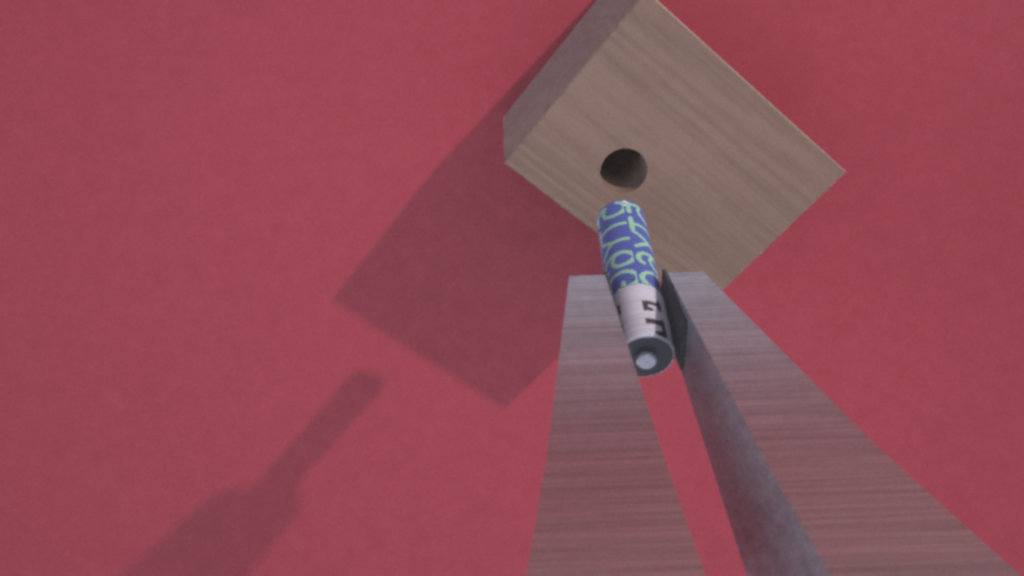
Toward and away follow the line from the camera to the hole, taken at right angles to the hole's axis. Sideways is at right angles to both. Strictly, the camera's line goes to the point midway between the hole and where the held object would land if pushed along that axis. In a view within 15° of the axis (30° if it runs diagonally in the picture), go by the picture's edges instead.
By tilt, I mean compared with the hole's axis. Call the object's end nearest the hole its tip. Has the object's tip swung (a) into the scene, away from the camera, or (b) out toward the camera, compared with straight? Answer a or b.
b
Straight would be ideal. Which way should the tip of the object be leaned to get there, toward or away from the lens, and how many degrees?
Away from the lens, 9°
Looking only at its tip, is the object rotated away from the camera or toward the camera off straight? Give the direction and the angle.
Toward the camera, 9°
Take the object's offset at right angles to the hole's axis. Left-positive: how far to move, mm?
-4.6 mm
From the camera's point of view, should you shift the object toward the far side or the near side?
The near side
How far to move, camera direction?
5.3 mm toward the camera.
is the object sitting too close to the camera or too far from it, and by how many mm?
too far from the camera, 5.3 mm
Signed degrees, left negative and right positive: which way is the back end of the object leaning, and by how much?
-5°
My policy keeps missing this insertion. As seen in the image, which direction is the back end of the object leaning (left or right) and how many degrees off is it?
Left, 5 degrees
